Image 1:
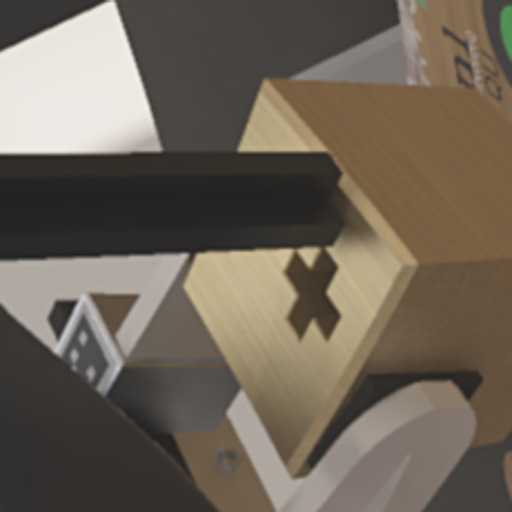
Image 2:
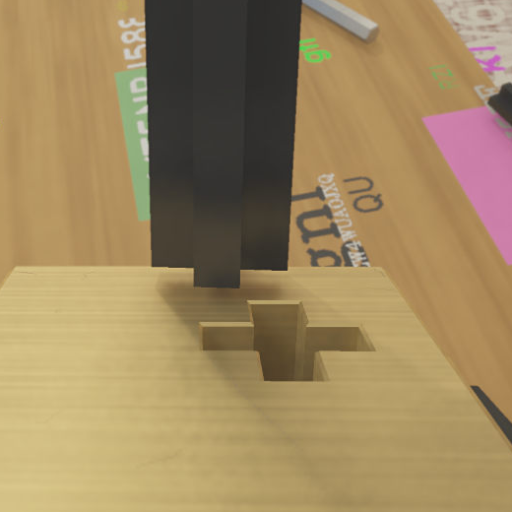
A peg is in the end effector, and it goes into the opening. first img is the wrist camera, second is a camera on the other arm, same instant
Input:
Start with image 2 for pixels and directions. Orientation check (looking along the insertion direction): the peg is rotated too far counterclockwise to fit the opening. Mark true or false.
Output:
False
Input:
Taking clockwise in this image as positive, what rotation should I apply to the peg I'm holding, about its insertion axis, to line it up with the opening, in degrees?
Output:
-4.3°
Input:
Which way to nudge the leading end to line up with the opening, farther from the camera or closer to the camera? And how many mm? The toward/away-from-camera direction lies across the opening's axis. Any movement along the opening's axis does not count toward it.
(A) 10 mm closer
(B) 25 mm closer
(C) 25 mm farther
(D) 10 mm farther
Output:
A
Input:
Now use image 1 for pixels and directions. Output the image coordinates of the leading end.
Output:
(316, 200)
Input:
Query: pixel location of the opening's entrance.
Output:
(311, 294)
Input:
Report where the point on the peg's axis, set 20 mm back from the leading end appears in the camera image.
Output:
(180, 203)
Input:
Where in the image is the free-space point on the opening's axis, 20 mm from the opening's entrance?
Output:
(178, 303)
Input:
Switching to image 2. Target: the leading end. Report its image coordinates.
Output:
(219, 261)
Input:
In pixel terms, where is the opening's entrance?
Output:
(283, 335)
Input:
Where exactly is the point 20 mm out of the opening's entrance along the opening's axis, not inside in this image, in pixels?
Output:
(298, 50)
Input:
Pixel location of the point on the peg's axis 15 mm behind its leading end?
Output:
(221, 86)
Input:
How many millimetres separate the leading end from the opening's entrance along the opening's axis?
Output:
2 mm
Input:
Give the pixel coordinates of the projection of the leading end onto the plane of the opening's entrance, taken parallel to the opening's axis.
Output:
(219, 278)
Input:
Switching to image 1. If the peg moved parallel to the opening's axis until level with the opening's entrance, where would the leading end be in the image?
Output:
(327, 200)
